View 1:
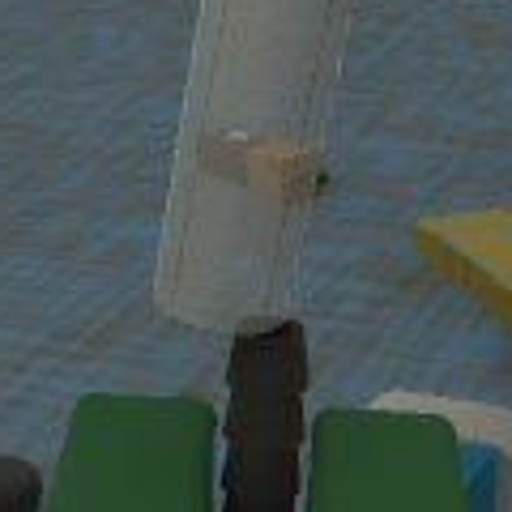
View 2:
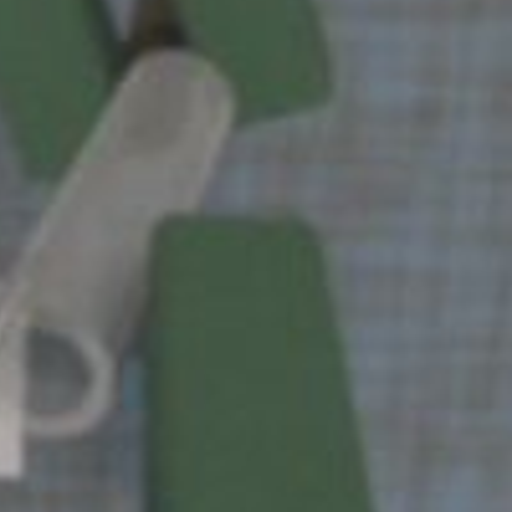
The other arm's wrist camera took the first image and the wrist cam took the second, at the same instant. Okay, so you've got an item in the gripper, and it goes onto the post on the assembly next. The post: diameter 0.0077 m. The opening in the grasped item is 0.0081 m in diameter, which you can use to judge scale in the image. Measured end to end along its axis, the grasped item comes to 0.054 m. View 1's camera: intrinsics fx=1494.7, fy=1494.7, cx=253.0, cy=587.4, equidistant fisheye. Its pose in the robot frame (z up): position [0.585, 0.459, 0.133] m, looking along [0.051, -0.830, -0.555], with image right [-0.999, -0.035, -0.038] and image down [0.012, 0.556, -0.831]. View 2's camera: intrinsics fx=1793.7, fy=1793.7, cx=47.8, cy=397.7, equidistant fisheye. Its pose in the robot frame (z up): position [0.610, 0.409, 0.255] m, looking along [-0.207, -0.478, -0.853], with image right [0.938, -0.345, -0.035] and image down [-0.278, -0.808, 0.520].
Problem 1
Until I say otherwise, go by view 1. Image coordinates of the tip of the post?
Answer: [270, 328]
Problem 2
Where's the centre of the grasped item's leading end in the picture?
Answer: [219, 303]
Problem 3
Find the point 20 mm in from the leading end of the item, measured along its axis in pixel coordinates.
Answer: [261, 82]
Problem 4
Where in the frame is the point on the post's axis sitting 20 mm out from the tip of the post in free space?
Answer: [284, 109]
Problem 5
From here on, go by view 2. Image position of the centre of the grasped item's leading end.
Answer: [177, 102]
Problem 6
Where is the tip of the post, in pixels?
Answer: [150, 130]
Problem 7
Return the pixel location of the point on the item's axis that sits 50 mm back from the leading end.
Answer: [53, 346]
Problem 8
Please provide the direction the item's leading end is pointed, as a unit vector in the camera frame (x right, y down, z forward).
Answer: [0.26, -0.52, 0.81]
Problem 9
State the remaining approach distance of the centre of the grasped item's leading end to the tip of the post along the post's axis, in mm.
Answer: 3.6 mm
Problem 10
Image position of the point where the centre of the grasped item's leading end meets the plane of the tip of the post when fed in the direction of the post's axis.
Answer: [179, 88]
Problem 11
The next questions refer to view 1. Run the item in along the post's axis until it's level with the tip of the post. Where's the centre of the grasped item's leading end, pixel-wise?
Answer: [217, 342]
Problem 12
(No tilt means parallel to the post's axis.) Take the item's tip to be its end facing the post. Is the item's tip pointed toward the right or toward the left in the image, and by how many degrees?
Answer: Toward the left, 7.2°
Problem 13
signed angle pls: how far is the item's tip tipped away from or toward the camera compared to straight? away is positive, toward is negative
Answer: +3.5°
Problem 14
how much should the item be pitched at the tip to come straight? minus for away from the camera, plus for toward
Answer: +3.5°
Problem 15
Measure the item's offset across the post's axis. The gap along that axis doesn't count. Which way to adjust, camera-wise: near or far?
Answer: Far.
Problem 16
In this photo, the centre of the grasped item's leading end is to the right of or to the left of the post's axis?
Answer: left
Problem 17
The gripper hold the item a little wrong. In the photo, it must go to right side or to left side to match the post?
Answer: Right side
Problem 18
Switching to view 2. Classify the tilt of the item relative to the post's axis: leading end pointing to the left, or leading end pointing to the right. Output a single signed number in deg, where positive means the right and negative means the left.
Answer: 8.0
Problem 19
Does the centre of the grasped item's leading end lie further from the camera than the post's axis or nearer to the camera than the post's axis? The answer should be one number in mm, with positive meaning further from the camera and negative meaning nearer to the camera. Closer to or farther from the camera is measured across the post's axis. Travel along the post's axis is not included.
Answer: -5.4
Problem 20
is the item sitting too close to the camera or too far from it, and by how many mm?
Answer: too close to the camera, 5.4 mm
